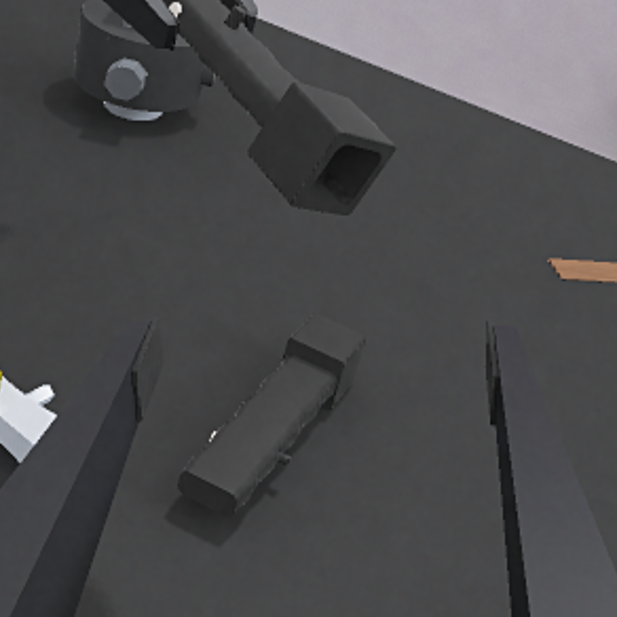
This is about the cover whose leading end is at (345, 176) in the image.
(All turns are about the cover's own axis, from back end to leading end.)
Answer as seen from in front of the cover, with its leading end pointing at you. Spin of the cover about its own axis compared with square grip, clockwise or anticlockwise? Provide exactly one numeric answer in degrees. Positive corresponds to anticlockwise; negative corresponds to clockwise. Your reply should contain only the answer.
-24

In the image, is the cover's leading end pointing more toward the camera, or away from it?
toward
